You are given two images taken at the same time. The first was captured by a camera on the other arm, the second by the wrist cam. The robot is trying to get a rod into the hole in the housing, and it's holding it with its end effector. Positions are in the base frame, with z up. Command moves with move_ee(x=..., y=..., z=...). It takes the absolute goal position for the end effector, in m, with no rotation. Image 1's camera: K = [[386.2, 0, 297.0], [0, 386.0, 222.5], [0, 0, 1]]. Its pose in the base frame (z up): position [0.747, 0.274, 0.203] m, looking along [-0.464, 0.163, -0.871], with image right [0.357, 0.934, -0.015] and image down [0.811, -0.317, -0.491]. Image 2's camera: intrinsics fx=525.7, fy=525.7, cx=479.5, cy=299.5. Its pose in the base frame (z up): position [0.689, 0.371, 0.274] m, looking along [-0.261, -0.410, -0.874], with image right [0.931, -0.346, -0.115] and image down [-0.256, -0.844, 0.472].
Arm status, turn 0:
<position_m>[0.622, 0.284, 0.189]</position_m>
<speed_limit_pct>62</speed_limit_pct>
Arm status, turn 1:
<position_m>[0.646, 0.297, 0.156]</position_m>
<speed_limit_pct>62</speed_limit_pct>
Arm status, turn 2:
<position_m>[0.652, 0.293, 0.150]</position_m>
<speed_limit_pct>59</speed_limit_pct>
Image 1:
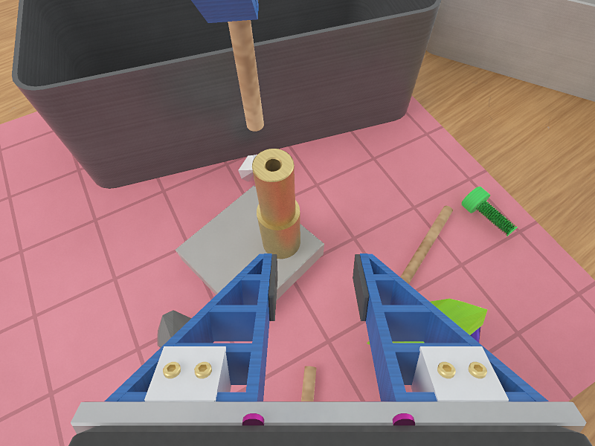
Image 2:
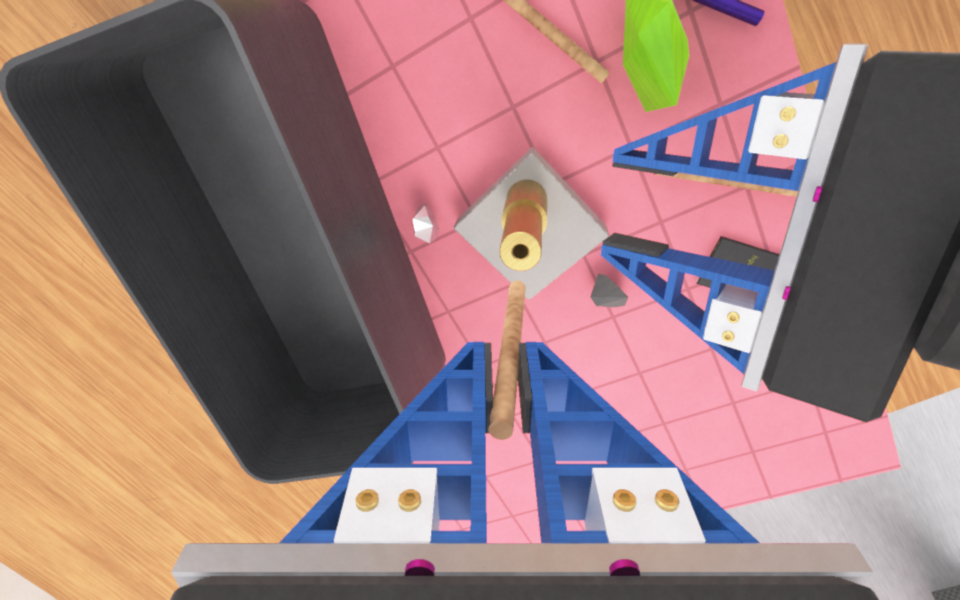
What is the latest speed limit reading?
59%
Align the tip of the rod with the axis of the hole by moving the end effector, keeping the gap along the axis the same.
move_ee(x=0.653, y=0.297, z=0.150)
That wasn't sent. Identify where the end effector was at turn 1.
[0.646, 0.297, 0.156]
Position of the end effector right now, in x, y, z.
[0.652, 0.293, 0.150]
